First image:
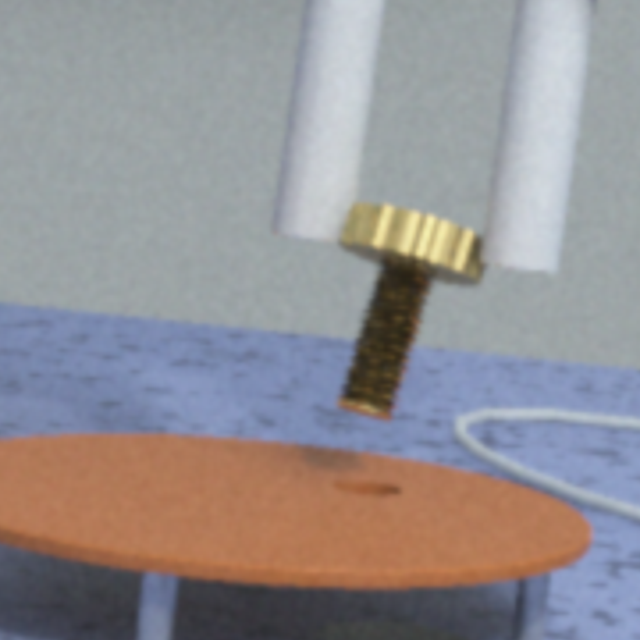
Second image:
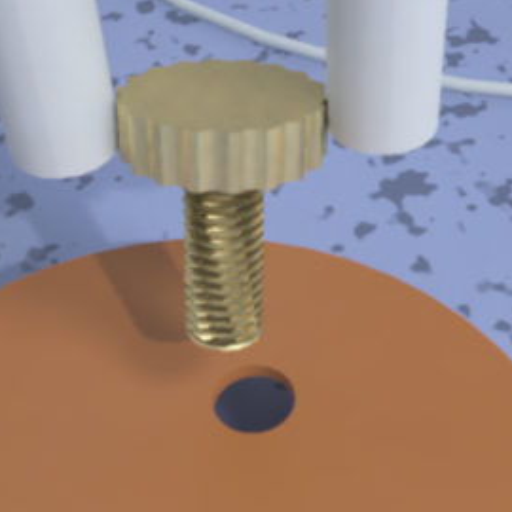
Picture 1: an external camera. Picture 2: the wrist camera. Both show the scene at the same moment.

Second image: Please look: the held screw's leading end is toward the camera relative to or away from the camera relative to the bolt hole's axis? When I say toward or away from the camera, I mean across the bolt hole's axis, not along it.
Away

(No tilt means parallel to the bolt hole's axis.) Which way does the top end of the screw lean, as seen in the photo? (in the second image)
Right

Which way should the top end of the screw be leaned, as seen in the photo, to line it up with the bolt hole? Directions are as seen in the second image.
Left

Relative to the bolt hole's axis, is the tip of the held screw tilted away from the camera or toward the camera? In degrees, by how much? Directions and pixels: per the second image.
Toward, 17°

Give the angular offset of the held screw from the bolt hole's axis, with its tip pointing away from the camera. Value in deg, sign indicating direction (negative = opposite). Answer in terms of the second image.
-17
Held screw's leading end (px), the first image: (363,412)
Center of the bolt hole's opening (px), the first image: (367,488)
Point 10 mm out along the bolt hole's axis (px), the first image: (374,426)
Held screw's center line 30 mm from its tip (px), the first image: (418,236)
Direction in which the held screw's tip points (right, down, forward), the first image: [-0.24, 0.93, -0.29]
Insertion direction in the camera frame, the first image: [-0.12, 0.99, 0.00]
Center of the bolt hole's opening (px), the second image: (253,398)
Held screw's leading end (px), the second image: (224,332)
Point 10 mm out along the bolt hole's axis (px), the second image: (248,353)
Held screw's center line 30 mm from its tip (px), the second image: (222,109)
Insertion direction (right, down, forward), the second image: [0.05, 0.64, 0.77]
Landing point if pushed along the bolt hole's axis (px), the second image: (231,385)
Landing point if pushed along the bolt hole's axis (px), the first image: (355,483)

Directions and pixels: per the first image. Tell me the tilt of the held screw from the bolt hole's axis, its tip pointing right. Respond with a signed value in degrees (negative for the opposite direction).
-10

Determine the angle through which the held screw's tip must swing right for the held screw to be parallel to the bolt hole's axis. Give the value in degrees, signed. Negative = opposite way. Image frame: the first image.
10
